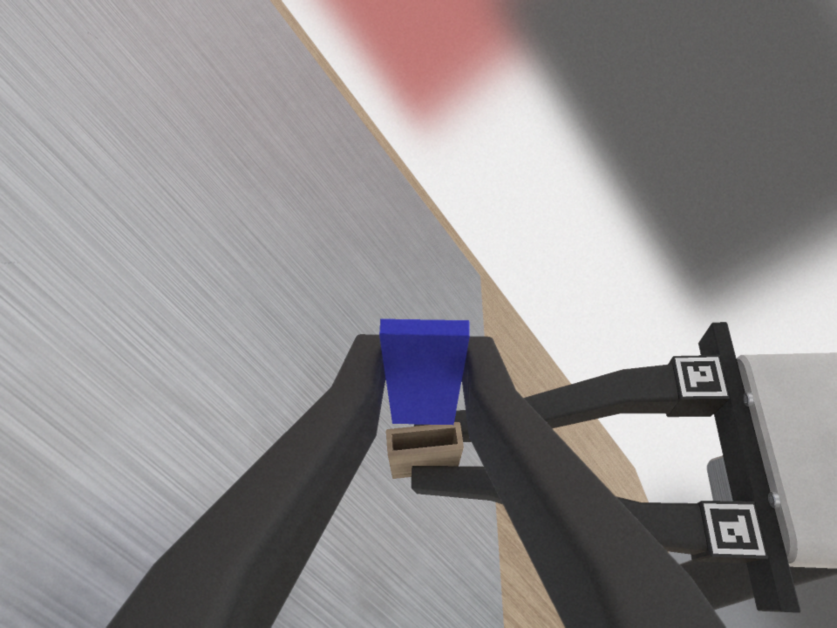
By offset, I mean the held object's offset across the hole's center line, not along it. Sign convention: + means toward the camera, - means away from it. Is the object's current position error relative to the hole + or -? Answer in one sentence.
The error is -.
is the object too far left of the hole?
yes
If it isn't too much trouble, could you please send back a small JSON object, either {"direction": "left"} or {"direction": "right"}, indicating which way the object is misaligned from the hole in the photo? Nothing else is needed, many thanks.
{"direction": "left"}
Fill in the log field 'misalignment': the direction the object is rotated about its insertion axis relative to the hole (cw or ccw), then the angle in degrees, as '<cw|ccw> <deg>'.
cw 7
